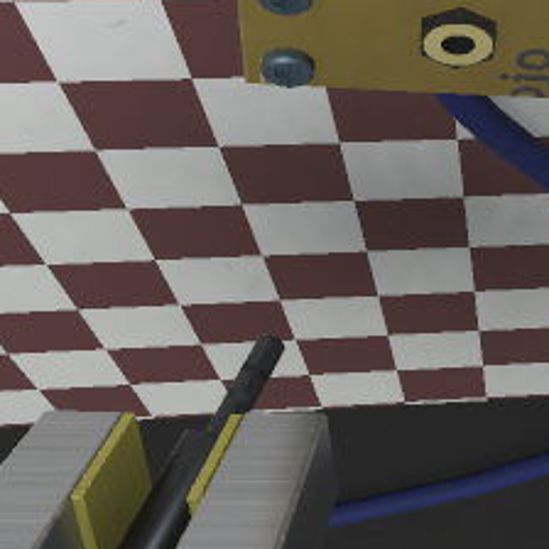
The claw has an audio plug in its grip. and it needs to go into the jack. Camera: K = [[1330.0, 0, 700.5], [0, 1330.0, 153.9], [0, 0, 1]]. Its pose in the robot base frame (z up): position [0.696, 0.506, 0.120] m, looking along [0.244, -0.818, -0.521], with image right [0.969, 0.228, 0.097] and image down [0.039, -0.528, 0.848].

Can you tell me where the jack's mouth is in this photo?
[458, 44]
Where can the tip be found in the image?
[274, 339]
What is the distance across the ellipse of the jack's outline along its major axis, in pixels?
34 px
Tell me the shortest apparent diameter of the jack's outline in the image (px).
20 px
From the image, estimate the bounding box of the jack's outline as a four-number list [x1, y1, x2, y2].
[441, 34, 475, 54]
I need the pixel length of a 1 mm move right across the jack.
8.3
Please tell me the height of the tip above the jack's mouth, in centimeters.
2.81 cm
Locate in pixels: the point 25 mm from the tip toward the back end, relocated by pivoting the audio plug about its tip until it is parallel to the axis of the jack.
[258, 543]
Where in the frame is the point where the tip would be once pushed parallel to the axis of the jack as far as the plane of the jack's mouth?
[289, 144]
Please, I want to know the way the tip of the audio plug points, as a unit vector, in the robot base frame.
[0.41, 0.11, -0.90]
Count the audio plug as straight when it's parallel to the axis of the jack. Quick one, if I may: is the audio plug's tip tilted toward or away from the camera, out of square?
Toward
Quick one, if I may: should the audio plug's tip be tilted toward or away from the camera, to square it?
Away
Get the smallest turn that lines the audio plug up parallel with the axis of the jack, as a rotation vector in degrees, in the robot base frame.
[-7, 24, 0]
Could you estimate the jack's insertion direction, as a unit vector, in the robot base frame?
[0.00, 0.00, -1.00]
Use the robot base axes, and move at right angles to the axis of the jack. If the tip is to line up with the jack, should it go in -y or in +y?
+y
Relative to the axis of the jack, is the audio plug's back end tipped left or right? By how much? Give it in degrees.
Left, 24°
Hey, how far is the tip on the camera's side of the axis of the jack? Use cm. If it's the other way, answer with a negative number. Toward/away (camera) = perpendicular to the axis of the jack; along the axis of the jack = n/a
-2.44
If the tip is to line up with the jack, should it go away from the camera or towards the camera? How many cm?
Towards, 2.44 cm
